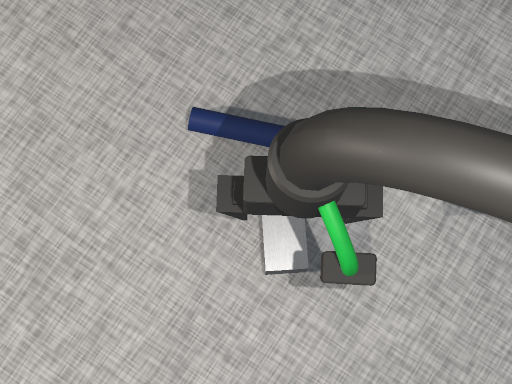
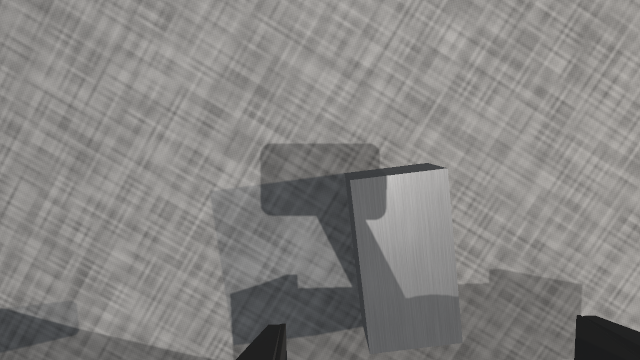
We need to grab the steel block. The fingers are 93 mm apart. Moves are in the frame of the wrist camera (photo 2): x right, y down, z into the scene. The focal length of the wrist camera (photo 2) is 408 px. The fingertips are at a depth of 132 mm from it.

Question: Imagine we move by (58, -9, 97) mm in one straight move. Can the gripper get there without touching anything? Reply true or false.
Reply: false
